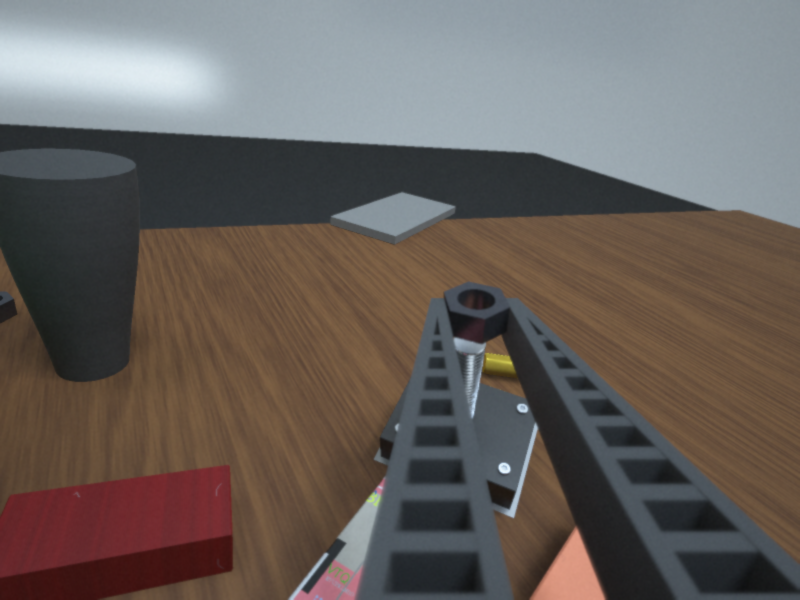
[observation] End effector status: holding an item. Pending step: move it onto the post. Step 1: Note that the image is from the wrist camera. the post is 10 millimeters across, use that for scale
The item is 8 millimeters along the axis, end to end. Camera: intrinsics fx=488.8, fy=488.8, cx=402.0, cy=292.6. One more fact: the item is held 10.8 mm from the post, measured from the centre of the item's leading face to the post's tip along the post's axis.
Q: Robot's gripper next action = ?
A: Tilt the item's back end 2.2 deg right and 11.2 deg toward the camera, pivoting on its leading end. Move the item 3.1 mm away from the camera. Then slide it straight on.
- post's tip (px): [469, 341]
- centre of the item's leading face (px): [473, 324]
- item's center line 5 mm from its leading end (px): [475, 309]
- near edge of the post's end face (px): [467, 353]
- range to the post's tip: 14.8 cm
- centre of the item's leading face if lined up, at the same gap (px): [473, 316]
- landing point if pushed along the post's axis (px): [470, 349]
